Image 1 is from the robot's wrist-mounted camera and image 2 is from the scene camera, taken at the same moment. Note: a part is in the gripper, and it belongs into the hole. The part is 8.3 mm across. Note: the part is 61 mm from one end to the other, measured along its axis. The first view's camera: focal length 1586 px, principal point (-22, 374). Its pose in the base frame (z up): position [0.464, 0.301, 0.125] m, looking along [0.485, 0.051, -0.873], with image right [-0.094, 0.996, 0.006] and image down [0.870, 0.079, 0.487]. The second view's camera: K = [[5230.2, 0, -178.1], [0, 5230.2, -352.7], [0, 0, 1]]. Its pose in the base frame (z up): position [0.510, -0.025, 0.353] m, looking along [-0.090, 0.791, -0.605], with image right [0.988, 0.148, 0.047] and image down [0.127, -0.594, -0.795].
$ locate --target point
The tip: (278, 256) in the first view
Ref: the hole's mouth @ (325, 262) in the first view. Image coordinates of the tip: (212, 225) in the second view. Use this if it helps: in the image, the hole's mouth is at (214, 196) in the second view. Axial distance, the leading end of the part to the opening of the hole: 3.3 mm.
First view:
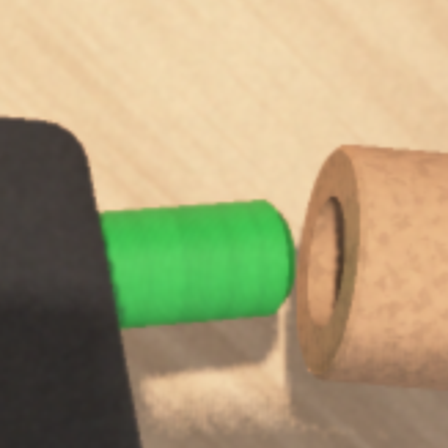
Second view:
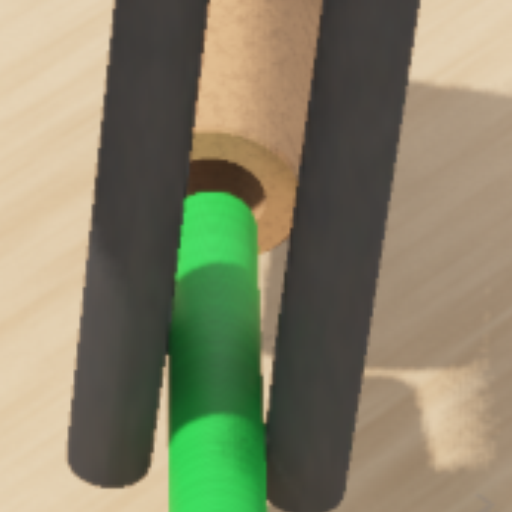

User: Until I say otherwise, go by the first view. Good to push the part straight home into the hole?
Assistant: No. Swing the part's tail end 9 deg toward the top of the picture and 9 deg away from the viewer, pivoting on its tip. Shift the part 0.5 mm toward the viewer. Then push it straight in.
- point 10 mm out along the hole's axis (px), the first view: (185, 250)
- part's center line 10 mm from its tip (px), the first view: (142, 267)
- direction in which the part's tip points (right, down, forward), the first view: [0.98, -0.09, 0.19]
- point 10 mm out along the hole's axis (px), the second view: (205, 271)
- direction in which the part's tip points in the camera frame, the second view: [0.06, -0.43, 0.90]
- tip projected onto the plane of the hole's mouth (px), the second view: (215, 200)
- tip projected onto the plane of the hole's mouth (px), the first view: (324, 260)
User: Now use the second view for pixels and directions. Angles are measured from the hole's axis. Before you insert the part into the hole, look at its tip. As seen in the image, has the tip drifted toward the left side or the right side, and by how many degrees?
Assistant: The left side, 5 degrees
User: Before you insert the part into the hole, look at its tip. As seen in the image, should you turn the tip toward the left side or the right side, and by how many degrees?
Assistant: The right side, 5 degrees
